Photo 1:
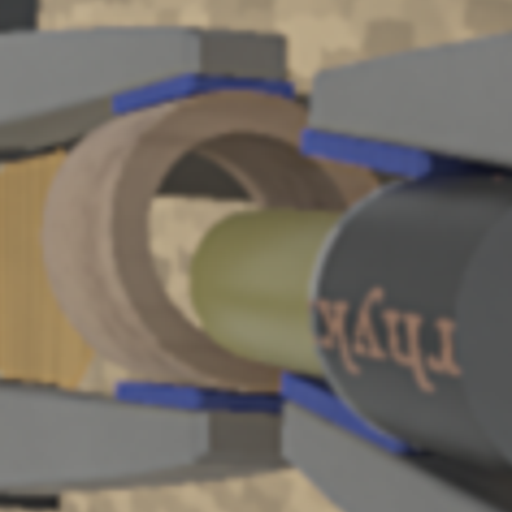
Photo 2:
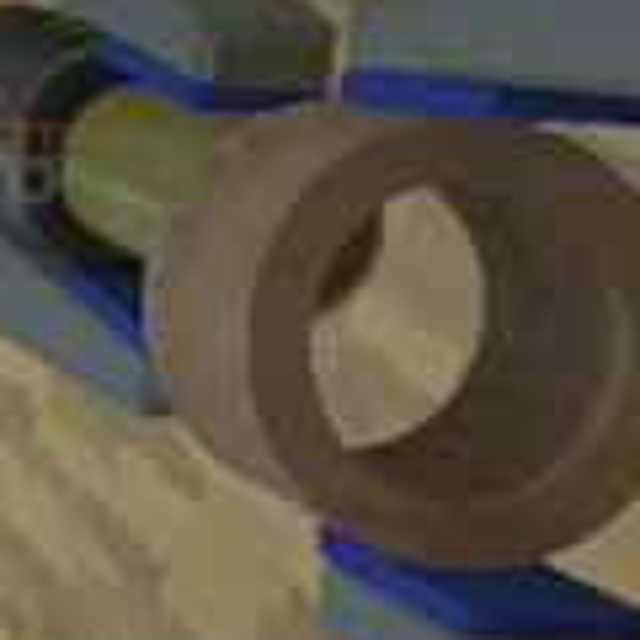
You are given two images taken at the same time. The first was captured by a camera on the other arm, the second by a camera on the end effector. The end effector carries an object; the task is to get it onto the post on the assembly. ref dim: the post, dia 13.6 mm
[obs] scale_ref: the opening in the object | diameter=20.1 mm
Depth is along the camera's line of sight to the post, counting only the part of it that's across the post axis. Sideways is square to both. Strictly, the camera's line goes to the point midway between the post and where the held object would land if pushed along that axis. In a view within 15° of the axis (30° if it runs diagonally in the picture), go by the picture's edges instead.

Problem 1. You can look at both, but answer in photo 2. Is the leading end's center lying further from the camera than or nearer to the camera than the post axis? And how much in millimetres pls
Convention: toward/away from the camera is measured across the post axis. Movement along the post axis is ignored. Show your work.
Photo 2: leading end at (341, 301), post at (308, 237)
Photo 1: leading end at (253, 238), post at (250, 281)
Let g be the gap along the axis, d the offset away from photo 2's camera, and s the offset downward in photo 2
s ≈ 3.2 mm
In photo 2 it looks 3.5 mm out along the axis: 0.54 g + 0.84 d - 0.02 s = 3.5
In photo 1 it looks 0.2 mm out along the axis: 0.46 g - 0.79 d + 0.39 s = 0.2
Solving: g = 2.4 mm, d = 2.7 mm
So: 2.7 mm further

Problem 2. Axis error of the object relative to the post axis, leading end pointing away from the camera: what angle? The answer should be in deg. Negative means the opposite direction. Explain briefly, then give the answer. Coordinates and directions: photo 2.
Leading end at (341, 301)
10 mm back along its center line: (426, 328)
If it were straight, that would be at (430, 344)
The difference has a component of 10.6 px nearer to the camera
At about 14.7 px/mm, that's 10.6 / 14.7 = 0.7 mm
Its back end leans asin(0.7 / 10) = 4° that way, so its leading end points further from the camera
So: 4

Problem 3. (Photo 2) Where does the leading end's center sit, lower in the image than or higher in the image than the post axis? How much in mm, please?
3.2 mm lower
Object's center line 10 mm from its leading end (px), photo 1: (198, 242)
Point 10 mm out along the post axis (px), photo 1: (198, 273)
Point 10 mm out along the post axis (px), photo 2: (394, 274)
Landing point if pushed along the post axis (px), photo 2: (321, 292)
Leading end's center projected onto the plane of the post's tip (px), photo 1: (266, 239)
